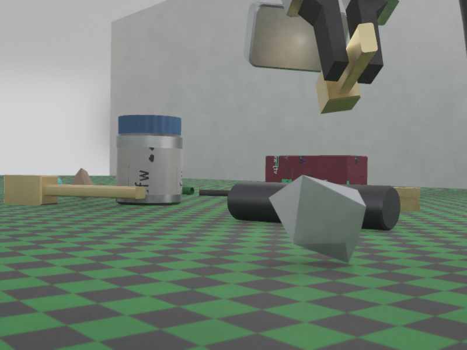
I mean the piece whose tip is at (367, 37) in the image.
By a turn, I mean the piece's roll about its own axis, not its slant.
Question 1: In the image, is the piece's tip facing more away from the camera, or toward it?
toward
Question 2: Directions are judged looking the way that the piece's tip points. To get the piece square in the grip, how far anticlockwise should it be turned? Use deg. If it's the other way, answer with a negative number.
9
